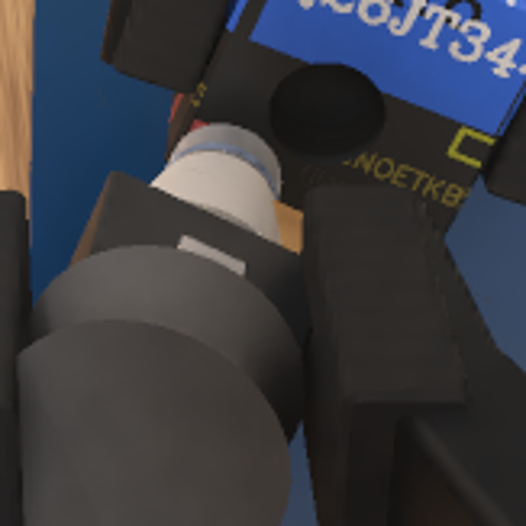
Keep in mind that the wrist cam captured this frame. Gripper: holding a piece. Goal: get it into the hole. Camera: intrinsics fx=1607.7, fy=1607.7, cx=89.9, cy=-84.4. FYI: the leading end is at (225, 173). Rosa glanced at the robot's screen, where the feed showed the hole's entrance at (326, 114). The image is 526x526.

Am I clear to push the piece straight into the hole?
Not yet. Tilt the piece's back end 6° right and 5° to the far side, pivoting on its leading end. Shift the piece 8.8 mm right and 4.6 mm to the near side. Then slide it straight in.
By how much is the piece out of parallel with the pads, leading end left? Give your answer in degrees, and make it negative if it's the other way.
-12
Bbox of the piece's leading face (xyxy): [172, 124, 279, 222]
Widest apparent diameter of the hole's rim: 117 px
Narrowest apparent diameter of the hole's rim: 102 px
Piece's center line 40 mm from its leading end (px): (138, 445)
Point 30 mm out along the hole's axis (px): (336, 319)
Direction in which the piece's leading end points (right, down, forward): [0.22, -0.29, 0.93]
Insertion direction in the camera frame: [0.11, -0.37, 0.92]
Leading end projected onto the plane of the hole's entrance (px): (226, 156)
